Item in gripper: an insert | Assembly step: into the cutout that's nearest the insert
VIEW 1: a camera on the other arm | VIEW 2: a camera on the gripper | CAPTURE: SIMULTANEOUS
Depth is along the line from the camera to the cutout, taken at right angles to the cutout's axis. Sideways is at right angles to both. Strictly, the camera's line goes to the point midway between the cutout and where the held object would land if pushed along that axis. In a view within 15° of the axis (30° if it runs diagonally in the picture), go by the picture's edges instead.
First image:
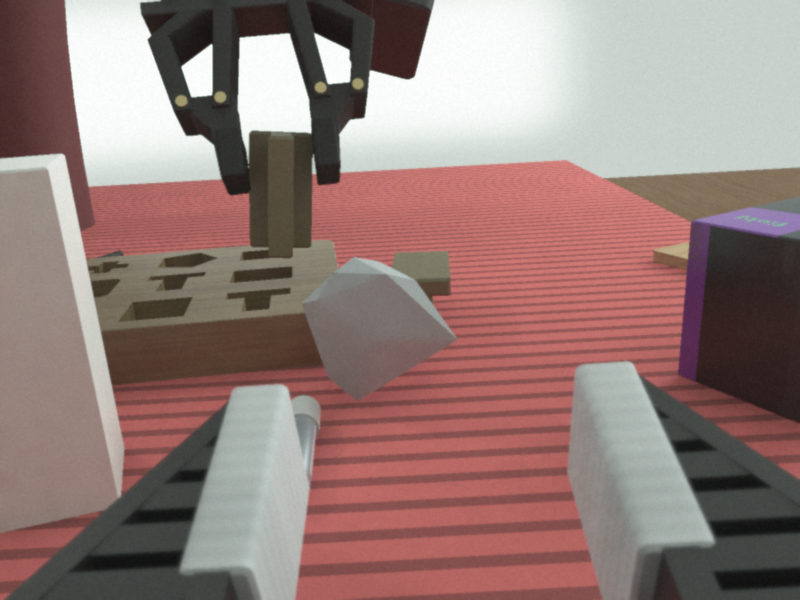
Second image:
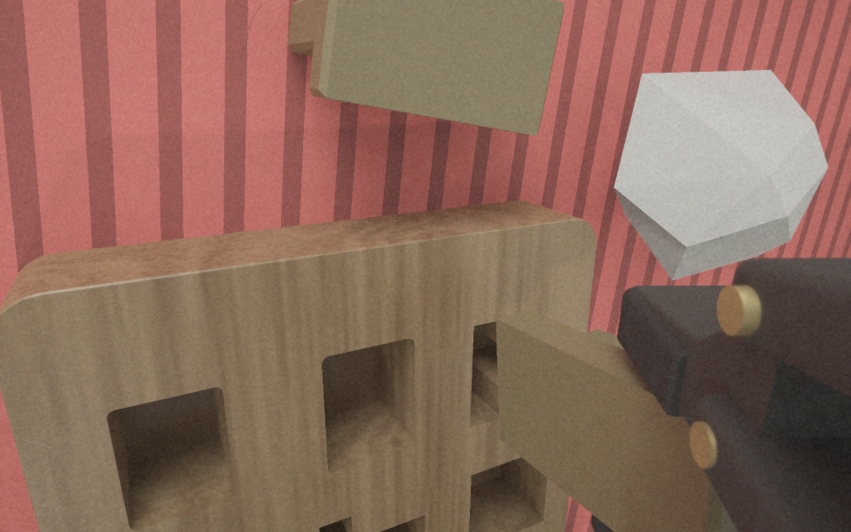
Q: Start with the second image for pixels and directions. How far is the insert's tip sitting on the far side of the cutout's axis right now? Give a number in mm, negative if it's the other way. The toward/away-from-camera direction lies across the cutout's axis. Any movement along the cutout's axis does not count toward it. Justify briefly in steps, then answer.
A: The second image: tip at [546, 363], cutout at [518, 365]
The first image: tip at [280, 251], cutout at [257, 299]
Let g be the gap along the axis, d the offset away from the second image's camera, and s the offset downward in the second image
s ≈ -4.3 mm
In the second image it looks 4.3 mm out along the axis: 0.72 g + 0.69 d + 0.01 s = 4.3
In the first image it looks 19.5 mm out along the axis: 0.95 g - 0.21 d + 0.21 s = 19.5
Solving: g = 18.6 mm, d = -13.1 mm
=> -13.1

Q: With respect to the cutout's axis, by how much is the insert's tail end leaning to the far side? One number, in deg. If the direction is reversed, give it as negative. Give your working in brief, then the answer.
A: Tip at [546, 363]
30 mm back along its center line: [663, 424]
If it were straight, that would be at [661, 441]
The difference has a component of 6.9 px to the near side
At about 3.37 px/mm, that's 6.9 / 3.37 = 2.0 mm
Its tail end leans asin(2.0 / 30) = 4° that way, so its tip points to the far side
=> -4

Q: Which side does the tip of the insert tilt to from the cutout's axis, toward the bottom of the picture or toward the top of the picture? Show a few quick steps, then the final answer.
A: Tip at [546, 363]
30 mm back along its center line: [663, 424]
If it were straight, that would be at [661, 441]
The difference has a component of 14.4 px toward the top of the picture
At about 6.02 px/mm, that's 14.4 / 6.02 = 2.4 mm
Its tail end leans asin(2.4 / 30) = 5° that way, so its tip points toward the bottom of the picture
=> Down

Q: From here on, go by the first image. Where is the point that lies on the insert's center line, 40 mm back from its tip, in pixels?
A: [280, 156]

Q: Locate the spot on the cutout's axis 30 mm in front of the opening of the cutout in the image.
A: [248, 230]

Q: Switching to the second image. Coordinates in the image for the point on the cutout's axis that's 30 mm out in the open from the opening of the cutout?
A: [605, 429]

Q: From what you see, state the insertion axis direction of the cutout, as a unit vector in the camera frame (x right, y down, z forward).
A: [-0.46, -0.29, 0.84]

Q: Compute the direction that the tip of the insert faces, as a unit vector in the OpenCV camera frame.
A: [-0.46, -0.19, 0.87]

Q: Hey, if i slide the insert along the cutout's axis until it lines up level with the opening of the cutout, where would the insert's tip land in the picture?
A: [497, 329]

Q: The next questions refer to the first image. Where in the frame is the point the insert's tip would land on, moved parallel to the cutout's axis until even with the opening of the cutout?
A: [285, 292]
